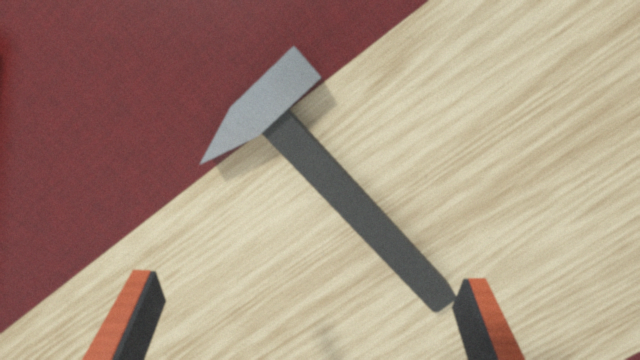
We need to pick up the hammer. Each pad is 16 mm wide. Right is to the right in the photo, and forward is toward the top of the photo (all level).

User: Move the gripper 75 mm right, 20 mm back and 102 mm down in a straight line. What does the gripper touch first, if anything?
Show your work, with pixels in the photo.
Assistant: Path of the gripper's tip: (310, 289) to (436, 222)
Height above the table: 127 mm to 25 mm
Nothing is in the way.
Answer: Nothing
